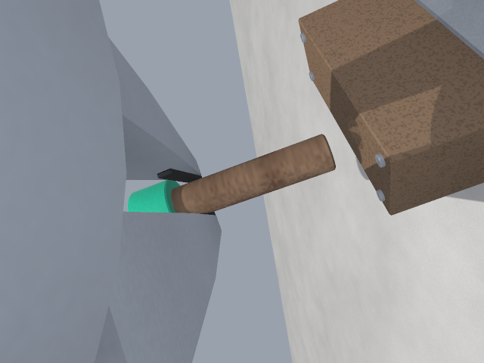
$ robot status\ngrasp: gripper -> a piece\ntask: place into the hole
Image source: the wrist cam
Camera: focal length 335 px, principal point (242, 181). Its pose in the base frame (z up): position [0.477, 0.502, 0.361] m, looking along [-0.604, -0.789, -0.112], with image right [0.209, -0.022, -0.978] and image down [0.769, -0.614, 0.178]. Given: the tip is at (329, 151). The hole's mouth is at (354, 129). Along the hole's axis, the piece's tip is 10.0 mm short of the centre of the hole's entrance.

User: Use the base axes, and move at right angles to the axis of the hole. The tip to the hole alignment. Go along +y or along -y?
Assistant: +y
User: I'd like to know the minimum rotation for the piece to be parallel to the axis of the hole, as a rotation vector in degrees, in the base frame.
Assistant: [-1, 3, 1]
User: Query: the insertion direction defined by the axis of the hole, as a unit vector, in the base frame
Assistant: [0.00, 0.32, -0.95]
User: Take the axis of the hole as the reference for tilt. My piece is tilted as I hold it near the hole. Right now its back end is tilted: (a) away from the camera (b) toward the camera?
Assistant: a
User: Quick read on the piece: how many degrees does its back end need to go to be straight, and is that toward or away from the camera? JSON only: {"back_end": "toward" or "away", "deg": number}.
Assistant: {"back_end": "toward", "deg": 2}
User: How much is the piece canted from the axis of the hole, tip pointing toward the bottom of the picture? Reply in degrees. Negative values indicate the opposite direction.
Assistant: +2
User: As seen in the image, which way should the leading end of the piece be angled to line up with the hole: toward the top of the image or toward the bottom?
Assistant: top
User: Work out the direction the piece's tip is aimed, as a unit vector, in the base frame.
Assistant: [0.05, 0.33, -0.94]
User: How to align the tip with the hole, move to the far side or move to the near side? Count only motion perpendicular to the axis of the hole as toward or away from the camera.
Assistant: near side
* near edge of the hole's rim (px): (358, 127)
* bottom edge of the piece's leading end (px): (335, 167)
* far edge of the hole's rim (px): (350, 131)
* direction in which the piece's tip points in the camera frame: [0.93, -0.33, -0.19]
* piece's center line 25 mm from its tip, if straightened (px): (264, 177)
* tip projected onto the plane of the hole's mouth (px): (357, 140)
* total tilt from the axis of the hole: 3°
